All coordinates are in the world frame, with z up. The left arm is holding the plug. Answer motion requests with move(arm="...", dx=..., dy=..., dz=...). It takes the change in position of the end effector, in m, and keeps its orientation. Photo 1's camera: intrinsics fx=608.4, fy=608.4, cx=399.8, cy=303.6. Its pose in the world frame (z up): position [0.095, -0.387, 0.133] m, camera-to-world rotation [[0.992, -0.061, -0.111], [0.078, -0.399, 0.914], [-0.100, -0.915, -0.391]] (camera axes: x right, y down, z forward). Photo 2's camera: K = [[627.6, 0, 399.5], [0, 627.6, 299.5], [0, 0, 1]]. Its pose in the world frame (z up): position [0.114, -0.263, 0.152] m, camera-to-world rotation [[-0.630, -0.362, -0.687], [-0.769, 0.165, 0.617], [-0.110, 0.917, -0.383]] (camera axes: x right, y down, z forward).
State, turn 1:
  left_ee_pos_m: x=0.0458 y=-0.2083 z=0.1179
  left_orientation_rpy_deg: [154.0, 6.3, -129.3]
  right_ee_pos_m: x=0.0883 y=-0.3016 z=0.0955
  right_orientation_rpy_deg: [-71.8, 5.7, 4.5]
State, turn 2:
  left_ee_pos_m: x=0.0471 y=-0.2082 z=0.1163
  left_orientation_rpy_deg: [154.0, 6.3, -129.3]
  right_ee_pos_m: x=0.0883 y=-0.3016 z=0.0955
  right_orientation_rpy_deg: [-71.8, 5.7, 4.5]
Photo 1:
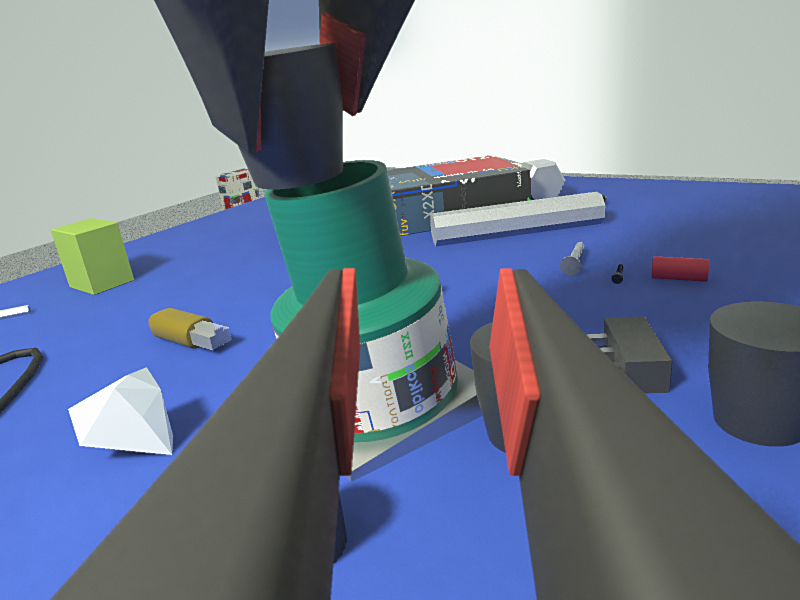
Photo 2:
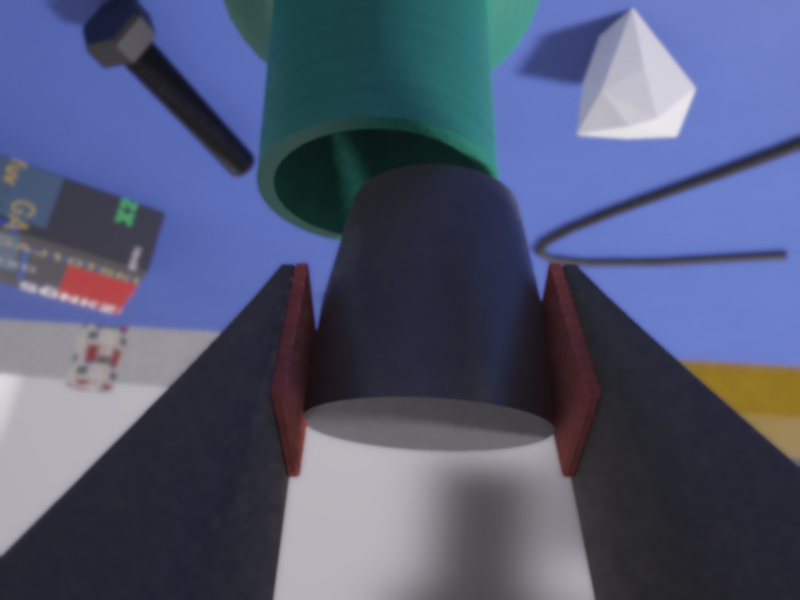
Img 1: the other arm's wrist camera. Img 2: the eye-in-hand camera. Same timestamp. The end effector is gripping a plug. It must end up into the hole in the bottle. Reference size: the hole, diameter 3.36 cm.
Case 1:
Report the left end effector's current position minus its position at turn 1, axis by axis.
x=0.0013 y=0.0001 z=-0.0016
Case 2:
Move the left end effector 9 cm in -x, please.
move(arm="left", dx=-0.0900, dy=0.0000, dz=0.0000)
